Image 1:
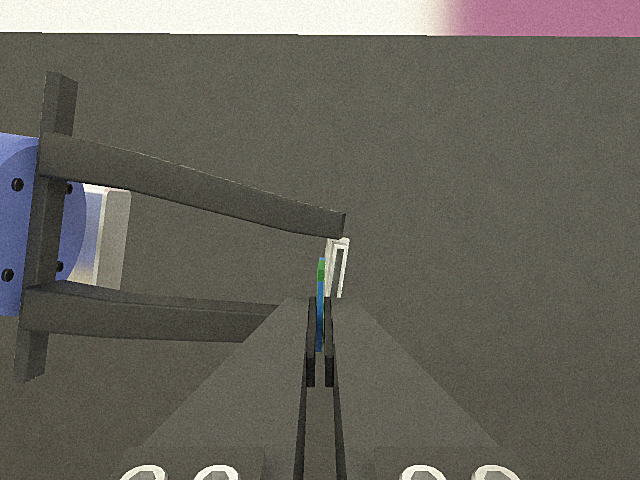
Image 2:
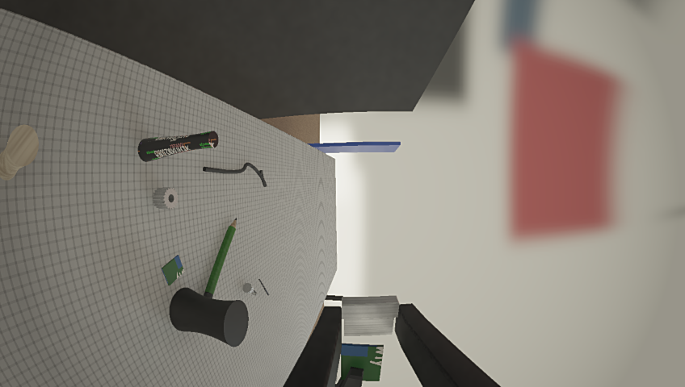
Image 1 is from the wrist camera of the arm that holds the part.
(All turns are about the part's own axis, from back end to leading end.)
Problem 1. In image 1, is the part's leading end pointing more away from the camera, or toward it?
away
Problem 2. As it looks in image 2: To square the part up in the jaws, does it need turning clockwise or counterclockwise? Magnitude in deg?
2 deg clockwise
